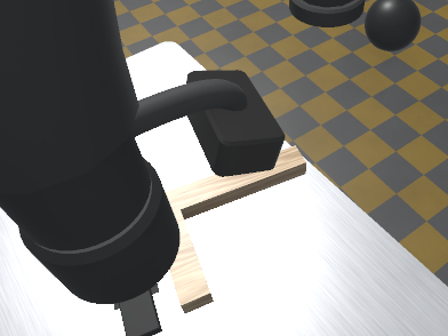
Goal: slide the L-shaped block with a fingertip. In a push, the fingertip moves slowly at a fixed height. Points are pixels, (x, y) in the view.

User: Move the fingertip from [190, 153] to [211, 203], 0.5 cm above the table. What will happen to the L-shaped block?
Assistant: It slides along with almost no turn.
